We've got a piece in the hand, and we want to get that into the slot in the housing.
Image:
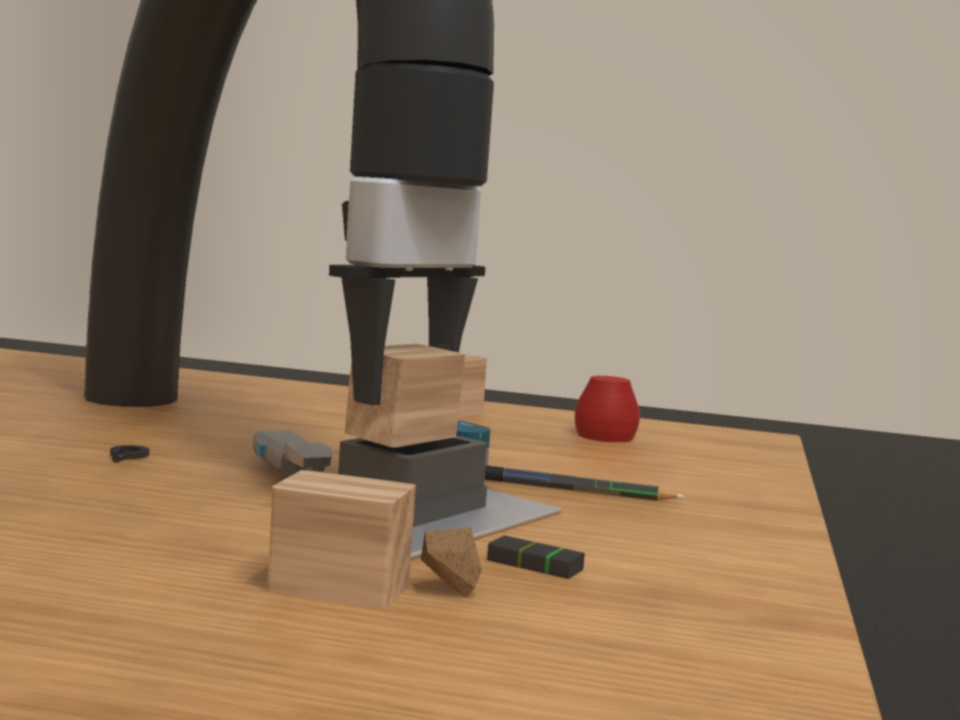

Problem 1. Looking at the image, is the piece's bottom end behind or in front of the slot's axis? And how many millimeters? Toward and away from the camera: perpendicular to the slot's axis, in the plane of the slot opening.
Hard to tell from this view: somewhere between 11 mm in front and 1 mm behind. I'd look again from closer, or from another side.
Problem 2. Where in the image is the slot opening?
(414, 442)
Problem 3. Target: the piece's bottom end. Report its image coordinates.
(401, 434)
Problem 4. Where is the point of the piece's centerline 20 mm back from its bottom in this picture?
(404, 399)
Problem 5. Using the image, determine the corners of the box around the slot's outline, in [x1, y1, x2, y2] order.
[353, 430, 474, 455]
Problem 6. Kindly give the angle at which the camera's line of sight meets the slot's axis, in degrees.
78.1
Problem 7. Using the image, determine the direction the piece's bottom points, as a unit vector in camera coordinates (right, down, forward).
[-0.11, 0.98, 0.14]
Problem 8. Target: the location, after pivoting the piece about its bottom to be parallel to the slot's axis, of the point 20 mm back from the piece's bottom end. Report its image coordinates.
(403, 399)
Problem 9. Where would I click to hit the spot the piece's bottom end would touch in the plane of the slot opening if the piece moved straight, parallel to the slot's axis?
(400, 444)
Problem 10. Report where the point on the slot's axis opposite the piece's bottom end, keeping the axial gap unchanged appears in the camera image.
(415, 433)
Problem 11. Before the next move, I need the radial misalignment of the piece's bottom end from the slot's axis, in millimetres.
11
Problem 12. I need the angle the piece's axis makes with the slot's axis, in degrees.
2.4
